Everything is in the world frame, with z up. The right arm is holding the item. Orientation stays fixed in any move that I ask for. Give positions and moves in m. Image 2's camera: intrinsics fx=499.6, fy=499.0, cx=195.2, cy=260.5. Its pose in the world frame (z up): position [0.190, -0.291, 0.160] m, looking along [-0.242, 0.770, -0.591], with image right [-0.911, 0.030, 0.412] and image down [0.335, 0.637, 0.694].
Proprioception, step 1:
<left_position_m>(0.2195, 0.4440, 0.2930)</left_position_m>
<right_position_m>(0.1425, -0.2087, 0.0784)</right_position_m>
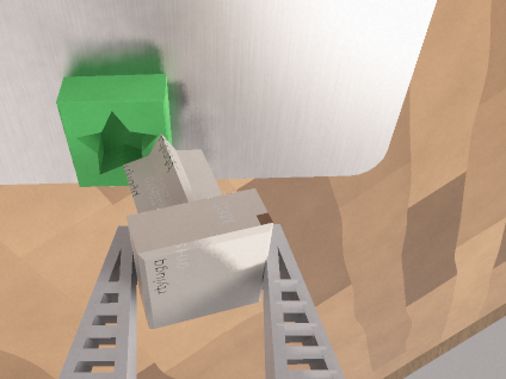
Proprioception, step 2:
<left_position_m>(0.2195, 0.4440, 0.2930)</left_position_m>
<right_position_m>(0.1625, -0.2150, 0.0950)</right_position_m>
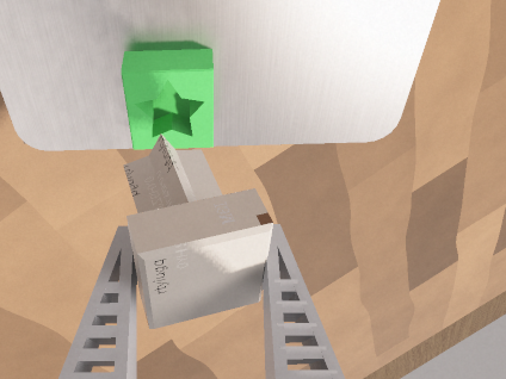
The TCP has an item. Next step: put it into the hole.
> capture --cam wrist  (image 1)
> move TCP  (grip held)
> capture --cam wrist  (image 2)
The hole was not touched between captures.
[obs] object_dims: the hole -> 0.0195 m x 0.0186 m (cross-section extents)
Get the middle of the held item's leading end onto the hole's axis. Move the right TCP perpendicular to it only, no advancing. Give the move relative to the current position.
(-0.0005, 0.0039, 0.0002)

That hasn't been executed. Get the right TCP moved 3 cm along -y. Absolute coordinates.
(0.1625, -0.2450, 0.0950)
